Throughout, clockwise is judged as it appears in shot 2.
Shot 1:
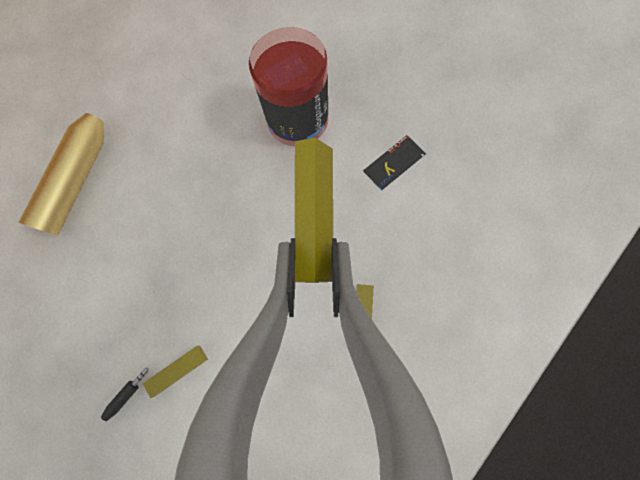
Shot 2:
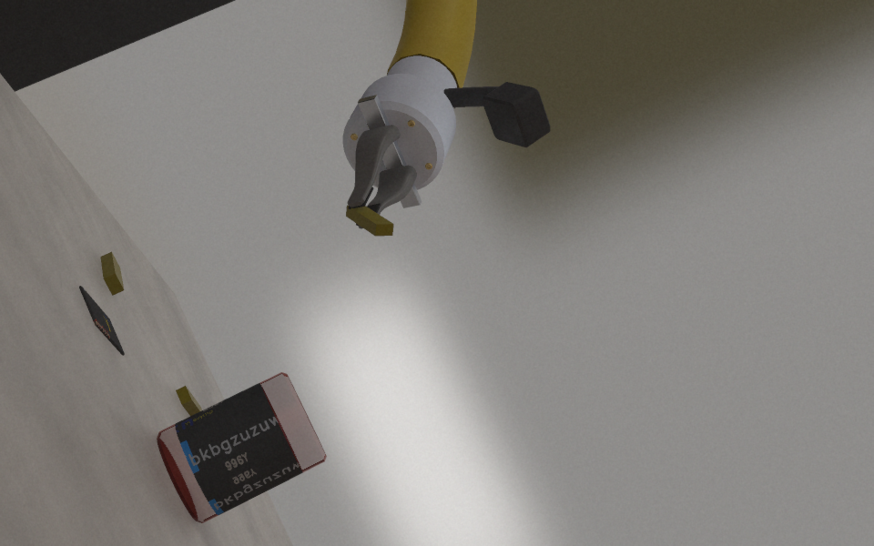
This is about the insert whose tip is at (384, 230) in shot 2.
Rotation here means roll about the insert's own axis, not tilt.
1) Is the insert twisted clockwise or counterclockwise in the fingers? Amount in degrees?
clockwise, 30°
